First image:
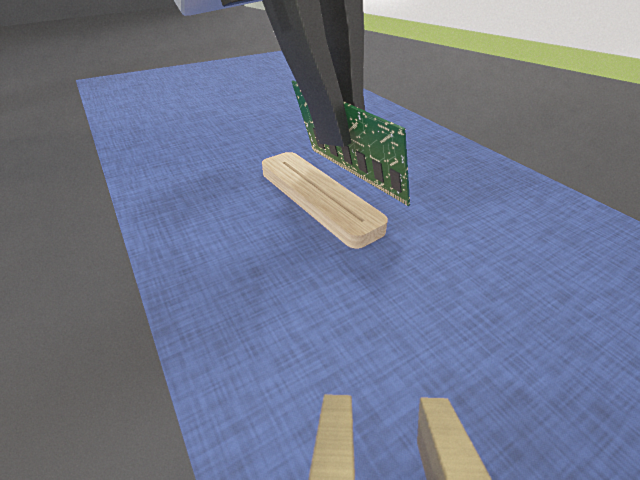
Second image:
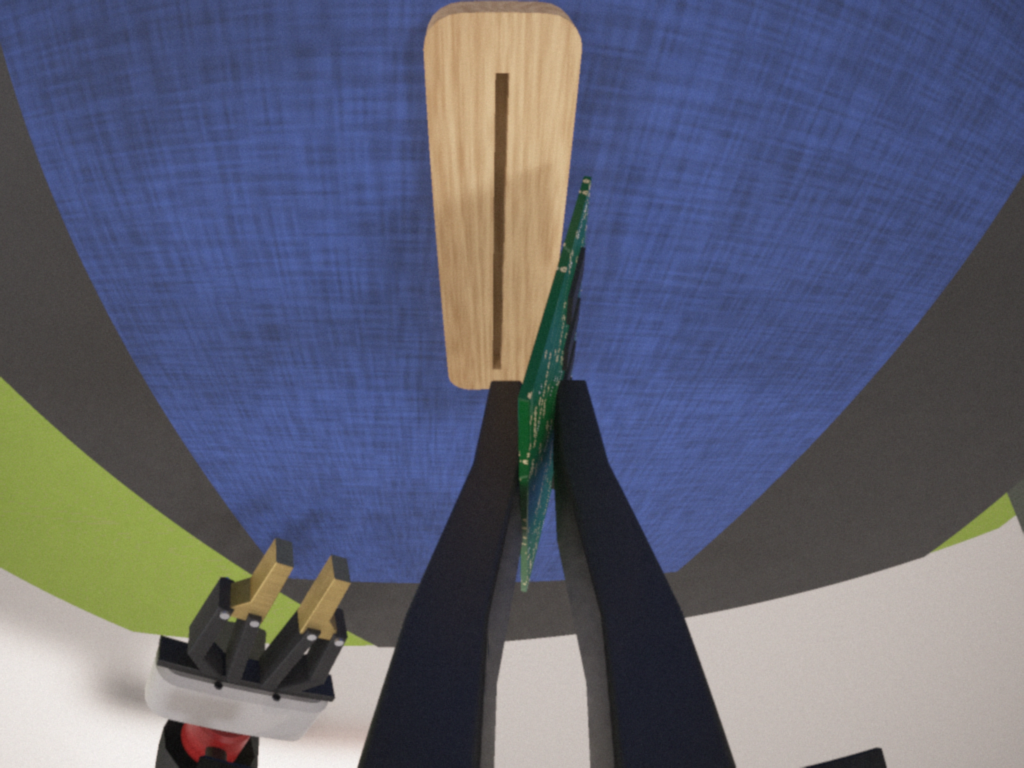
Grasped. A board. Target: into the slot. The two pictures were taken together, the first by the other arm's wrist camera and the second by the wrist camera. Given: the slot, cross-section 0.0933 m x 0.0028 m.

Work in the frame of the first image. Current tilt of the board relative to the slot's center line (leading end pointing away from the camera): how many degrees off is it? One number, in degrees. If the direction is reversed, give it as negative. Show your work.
If it were straight, the board would be seen about 60° from end-on
It's seen about 48° from end-on
Its back end leans 60 - 48 = 12° towards the camera, so its leading end points away from the camera
=> 12
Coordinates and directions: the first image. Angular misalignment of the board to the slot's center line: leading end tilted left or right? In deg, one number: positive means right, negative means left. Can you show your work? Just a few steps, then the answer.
Leading end at (356,175)
20 mm back along its center line: (351,151)
If it were straight, that would be at (358,147)
The difference has a component of 7.1 px left
At about 1.58 px/mm, that's 7.1 / 1.58 = 4.5 mm
Its back end leans asin(4.5 / 20) = 13° that way, so its leading end points right
=> 13
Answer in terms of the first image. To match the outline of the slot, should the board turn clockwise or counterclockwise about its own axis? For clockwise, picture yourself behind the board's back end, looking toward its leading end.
Clockwise
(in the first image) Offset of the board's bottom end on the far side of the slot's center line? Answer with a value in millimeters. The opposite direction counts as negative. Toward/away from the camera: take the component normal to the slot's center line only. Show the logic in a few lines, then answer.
The first image: leading end at (356,175), slot at (319,188)
The second image: leading end at (574,330), slot at (498,251)
Let g be the gap along the axis, d the offset away from the first image's camera, and s the offset to the right in the first image
s ≈ 25.2 mm
In the first image it looks 9.0 mm out along the axis: 0.84 g + 0.54 d - 0.03 s = 9.0
In the second image it looks 21.5 mm out along the axis: 0.63 g - 0.56 d + 0.54 s = 21.5
Solving: g = 12.0 mm, d = -0.6 mm
=> -0.6
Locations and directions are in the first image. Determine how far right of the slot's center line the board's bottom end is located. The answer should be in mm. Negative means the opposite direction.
25.2
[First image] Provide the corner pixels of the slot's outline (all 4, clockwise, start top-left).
(283,163), (286,162), (364,219), (360,221)
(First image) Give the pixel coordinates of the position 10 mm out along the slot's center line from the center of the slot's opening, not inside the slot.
(319,175)
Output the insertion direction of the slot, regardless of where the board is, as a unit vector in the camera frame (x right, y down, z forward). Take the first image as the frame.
[0.00, 0.76, 0.65]
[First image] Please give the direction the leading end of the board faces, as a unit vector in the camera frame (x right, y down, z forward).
[0.23, 0.59, 0.77]
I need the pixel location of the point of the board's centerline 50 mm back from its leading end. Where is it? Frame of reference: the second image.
(530,506)
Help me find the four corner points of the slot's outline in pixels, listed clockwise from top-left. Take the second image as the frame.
(495,78), (509,78), (501,366), (492,367)
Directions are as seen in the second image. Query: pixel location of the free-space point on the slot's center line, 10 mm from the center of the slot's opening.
(501,278)
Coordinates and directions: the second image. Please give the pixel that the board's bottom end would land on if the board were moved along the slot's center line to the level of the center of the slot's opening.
(567,297)
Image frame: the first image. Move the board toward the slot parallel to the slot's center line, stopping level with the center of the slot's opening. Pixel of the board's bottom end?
(355,190)
